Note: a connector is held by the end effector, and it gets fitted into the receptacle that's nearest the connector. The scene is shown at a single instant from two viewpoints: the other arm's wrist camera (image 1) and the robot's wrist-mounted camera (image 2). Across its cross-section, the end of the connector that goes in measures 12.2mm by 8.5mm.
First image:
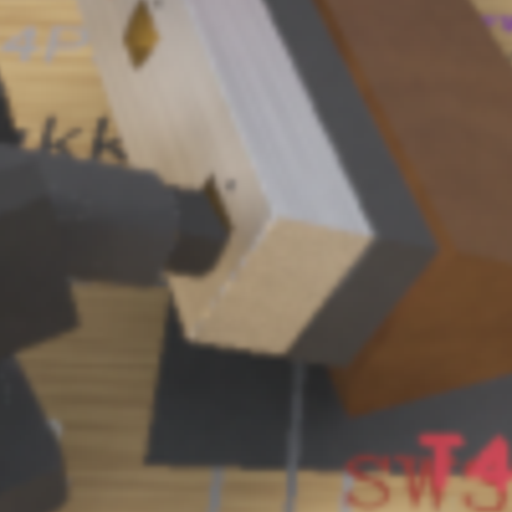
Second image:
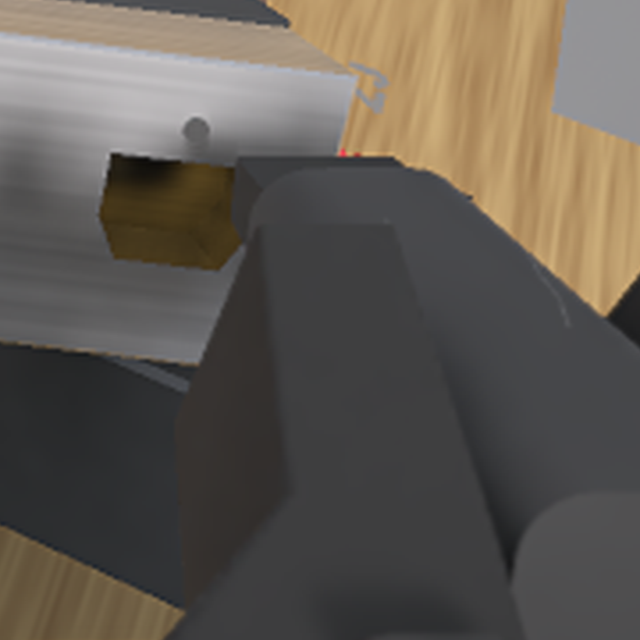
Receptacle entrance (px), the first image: (208, 220)
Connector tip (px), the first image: (206, 238)
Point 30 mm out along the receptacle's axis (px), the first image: (26, 183)
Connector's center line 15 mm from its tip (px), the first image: (112, 223)
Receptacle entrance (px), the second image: (177, 214)
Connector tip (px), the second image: (308, 206)
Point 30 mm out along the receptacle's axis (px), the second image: (301, 380)
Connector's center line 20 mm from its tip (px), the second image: (410, 324)
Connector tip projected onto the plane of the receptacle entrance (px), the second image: (287, 185)
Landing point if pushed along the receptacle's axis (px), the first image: (235, 243)

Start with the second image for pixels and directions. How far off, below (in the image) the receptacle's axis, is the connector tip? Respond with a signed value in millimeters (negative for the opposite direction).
-3

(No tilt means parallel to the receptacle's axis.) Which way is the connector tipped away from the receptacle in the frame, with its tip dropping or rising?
rising

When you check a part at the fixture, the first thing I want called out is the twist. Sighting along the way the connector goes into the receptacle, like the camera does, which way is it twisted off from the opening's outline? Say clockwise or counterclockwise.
counterclockwise

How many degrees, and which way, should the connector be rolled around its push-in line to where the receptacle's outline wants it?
8° clockwise.

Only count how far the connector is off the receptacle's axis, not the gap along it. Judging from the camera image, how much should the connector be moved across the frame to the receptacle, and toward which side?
9 mm toward the left

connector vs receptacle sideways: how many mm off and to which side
9 mm, right

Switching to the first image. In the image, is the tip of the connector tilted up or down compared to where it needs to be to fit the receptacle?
up

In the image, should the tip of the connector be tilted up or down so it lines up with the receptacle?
down
